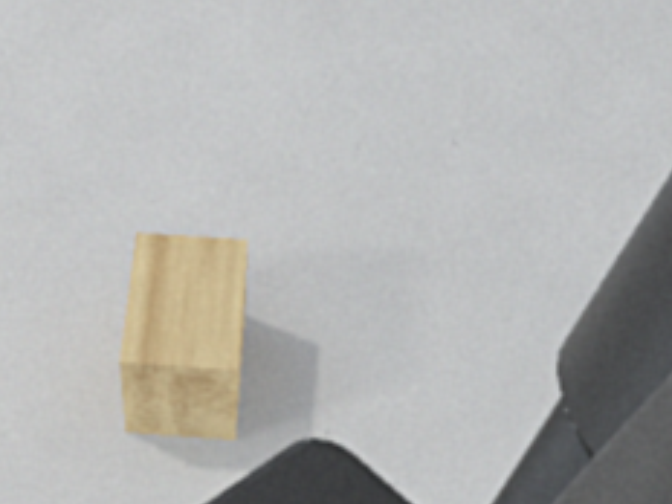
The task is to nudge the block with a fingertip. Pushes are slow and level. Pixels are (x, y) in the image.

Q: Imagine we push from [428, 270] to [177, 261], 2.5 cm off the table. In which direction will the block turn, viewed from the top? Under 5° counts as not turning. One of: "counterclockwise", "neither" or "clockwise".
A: counterclockwise

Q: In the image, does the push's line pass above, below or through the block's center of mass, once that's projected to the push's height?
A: Above it
